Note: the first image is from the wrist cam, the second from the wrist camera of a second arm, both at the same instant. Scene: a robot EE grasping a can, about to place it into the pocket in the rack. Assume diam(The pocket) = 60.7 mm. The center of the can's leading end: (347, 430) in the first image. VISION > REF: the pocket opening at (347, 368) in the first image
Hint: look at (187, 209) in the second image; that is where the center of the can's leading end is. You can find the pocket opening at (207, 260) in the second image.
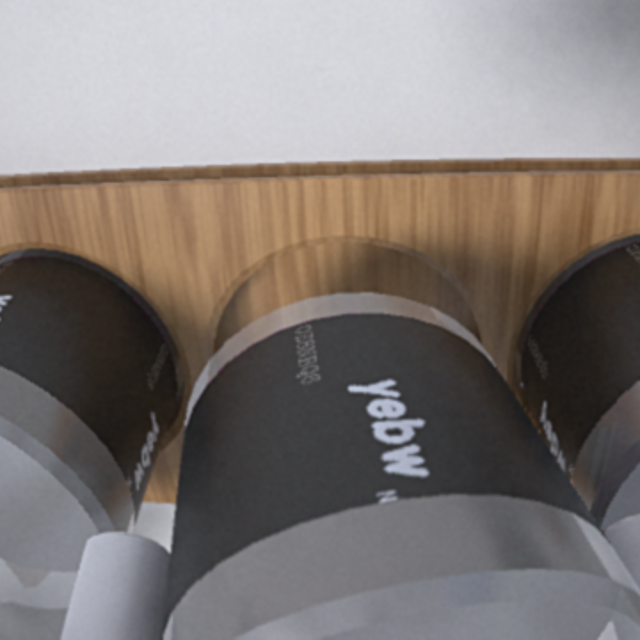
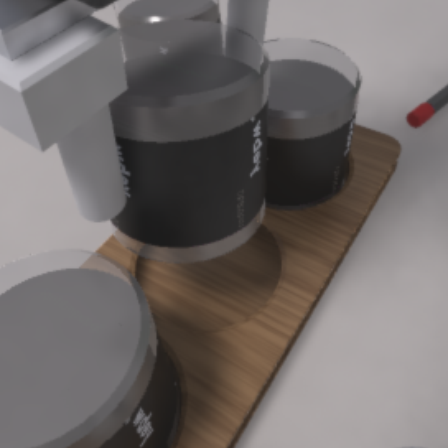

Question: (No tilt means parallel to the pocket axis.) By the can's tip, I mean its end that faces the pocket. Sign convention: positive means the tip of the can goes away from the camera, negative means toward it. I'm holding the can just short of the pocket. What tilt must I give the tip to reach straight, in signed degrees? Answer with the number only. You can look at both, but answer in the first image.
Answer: -2.9

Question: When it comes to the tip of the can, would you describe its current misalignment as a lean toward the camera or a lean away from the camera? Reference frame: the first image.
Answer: Away

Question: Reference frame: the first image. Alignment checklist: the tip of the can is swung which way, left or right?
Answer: left

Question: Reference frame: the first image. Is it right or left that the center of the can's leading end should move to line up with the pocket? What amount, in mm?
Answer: 0 mm

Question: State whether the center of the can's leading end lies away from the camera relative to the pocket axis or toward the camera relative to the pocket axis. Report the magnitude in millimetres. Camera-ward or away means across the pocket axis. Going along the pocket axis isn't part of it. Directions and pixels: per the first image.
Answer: Toward, 6 mm

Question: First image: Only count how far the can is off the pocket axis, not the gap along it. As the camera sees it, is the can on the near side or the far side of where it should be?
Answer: the near side

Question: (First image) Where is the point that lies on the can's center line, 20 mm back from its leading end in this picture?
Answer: (364, 506)

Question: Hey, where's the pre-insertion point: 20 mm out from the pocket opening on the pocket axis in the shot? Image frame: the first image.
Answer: (348, 426)

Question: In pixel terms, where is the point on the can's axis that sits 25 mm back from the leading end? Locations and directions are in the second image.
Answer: (182, 153)

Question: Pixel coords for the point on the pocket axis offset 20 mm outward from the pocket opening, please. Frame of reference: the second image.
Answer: (203, 230)

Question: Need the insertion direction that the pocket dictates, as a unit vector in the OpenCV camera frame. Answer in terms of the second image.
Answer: [0.04, 0.68, 0.73]

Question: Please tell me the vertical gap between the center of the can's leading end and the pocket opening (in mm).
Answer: 29 mm

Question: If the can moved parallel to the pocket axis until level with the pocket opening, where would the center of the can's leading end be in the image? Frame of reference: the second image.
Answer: (196, 253)

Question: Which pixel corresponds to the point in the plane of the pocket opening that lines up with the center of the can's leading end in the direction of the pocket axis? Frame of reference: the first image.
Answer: (347, 346)
